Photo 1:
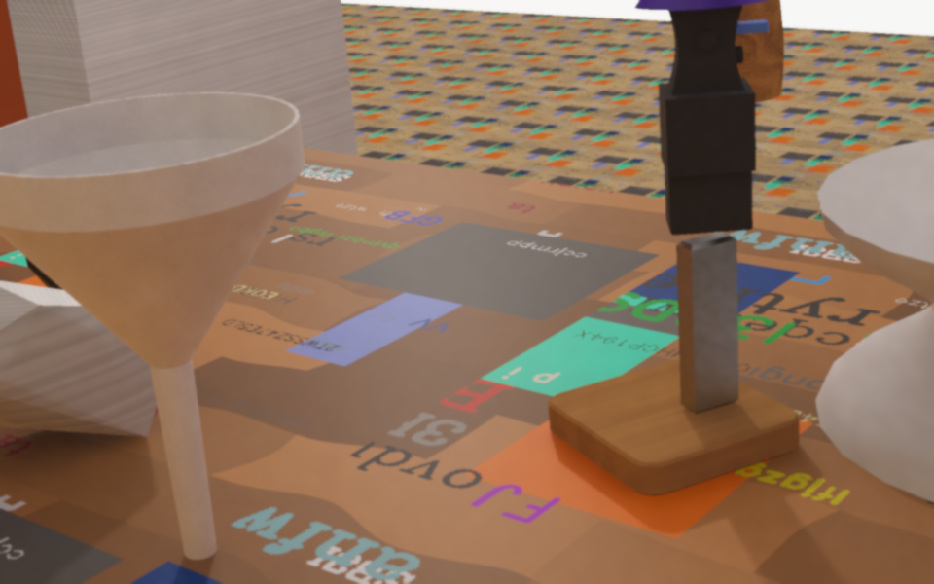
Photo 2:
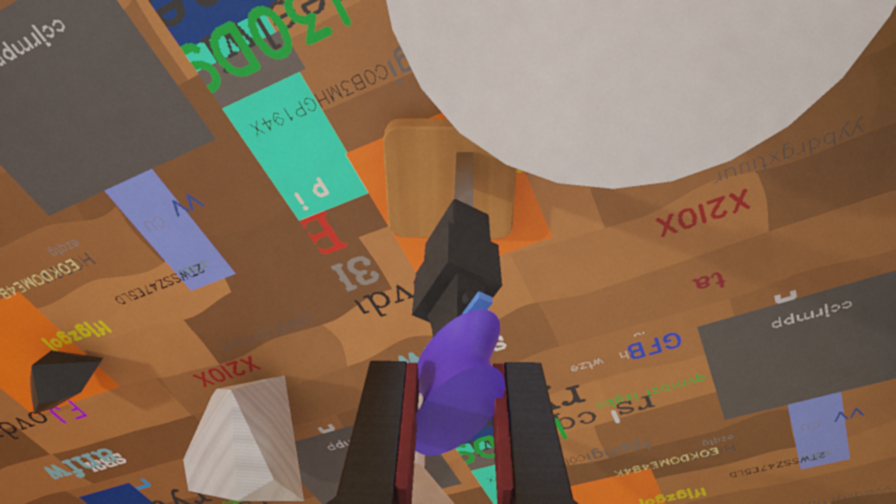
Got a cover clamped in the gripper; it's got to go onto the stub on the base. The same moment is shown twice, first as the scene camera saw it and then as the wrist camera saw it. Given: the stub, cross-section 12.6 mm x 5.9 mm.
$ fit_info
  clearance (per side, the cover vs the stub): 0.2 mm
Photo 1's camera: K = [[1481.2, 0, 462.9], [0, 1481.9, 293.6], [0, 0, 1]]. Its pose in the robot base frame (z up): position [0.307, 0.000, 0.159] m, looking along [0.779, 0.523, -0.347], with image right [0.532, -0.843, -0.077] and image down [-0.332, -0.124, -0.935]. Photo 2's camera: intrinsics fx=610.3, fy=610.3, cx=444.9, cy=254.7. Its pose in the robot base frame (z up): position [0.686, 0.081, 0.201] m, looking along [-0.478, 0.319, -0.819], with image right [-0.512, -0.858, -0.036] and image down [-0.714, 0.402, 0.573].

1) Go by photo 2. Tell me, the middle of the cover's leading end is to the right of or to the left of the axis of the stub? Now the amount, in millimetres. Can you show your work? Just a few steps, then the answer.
Leading end at (456, 229), stub at (463, 231)
Gap along the axis ≈ 2.3 mm
Pushed straight on, it lands at (456, 225)
Its miss has a component of 6.7 px to the left
Scale that way ≈ 3.41 px/mm
Offset = 6.7 / 3.41 = 2.0 mm
Answer: 2.0 mm left

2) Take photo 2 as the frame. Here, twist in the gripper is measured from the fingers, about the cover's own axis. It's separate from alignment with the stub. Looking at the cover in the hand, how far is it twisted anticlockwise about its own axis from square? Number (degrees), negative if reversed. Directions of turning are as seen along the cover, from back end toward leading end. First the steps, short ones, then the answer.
Across its leading end, its midline runs from (438, 221) to (474, 238)
Square in the fingers, that would run from (436, 229) to (476, 230)
So it's rolled about 28° clockwise
Answer: -28

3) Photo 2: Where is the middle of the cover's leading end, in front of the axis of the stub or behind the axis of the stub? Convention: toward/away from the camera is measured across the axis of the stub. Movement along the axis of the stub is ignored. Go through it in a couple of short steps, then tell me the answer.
Photo 2: leading end at (456, 229), stub at (463, 231)
Photo 1: leading end at (708, 224), stub at (706, 238)
Let g be the gap along the axis, d the offset away from photo 2's camera, and s the offset to the right in photo 2
s ≈ -2.0 mm
In photo 2 it looks -0.5 mm out along the axis: 0.54 g + 0.84 d + 0.01 s = -0.5
In photo 1 it looks 3.1 mm out along the axis: 0.95 g - 0.18 d - 0.26 s = 3.1
Solving: g = 2.3 mm, d = -2.1 mm
Answer: in front

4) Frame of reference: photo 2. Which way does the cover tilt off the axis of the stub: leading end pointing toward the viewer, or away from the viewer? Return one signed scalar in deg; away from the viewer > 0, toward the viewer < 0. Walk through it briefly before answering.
Leading end at (456, 229)
50 mm back along its center line: (455, 353)
If it were straight, that would be at (451, 351)
The difference has a component of 2.3 px away from the viewer
At about 3.27 px/mm, that's 2.3 / 3.27 = 0.7 mm
Its back end leans asin(0.7 / 50) = 1° that way, so its leading end points toward the viewer
Answer: -1

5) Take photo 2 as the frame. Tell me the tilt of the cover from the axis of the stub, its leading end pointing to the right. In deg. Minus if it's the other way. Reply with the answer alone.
-1

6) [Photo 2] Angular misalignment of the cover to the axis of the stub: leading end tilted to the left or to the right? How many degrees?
1° left

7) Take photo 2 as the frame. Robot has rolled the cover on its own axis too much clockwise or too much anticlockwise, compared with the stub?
clockwise

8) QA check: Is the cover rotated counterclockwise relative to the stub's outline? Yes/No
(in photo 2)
No
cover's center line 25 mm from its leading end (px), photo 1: (706, 118)
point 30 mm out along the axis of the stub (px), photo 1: (703, 108)
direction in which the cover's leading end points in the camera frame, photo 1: [0.08, 0.93, 0.37]
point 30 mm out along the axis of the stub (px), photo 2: (461, 295)
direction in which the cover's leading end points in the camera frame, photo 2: [0.02, -0.59, 0.81]
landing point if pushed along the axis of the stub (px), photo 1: (708, 234)
